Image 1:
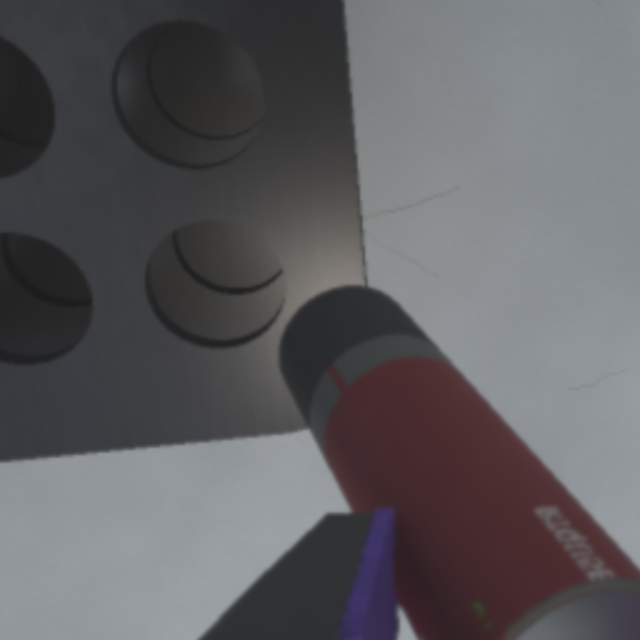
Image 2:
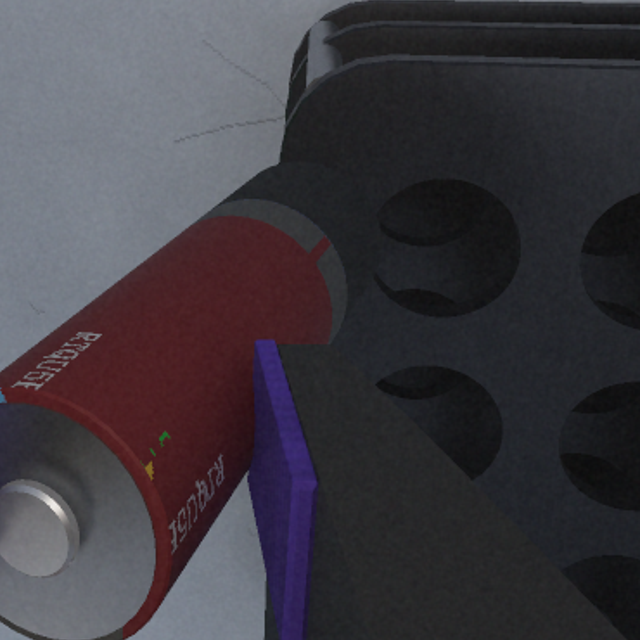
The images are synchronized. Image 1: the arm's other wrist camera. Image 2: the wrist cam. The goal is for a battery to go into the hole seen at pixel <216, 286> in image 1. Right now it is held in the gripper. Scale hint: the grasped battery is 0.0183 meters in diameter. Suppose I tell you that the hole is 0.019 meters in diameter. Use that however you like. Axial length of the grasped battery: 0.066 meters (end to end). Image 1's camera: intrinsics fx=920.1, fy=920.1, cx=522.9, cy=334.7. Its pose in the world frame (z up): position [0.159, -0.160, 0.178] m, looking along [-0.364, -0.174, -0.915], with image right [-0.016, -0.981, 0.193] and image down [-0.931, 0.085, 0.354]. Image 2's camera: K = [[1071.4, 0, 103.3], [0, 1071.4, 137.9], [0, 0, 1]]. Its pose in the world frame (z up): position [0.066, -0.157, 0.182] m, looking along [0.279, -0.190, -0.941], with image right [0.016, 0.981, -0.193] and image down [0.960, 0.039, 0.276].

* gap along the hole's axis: 13.3 mm
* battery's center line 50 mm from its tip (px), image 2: (131, 421)
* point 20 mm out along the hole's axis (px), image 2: (461, 317)
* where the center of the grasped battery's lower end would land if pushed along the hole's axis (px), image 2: (305, 199)

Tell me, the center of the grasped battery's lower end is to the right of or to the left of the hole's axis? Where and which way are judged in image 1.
right

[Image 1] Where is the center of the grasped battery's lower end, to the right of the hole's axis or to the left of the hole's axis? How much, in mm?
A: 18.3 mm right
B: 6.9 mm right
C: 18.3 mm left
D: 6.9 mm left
A
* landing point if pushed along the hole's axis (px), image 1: (345, 315)

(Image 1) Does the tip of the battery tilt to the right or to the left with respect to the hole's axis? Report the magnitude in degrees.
left, 15°

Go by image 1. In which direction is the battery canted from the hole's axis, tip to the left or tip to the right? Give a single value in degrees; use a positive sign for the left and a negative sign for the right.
+15
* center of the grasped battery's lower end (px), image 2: (303, 236)

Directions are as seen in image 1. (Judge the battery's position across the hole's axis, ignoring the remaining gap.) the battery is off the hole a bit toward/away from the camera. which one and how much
away, 1.5 mm

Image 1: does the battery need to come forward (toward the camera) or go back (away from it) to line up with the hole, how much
forward, 1.5 mm
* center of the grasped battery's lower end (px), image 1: (346, 348)
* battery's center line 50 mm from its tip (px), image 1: (499, 567)
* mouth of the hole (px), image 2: (442, 249)
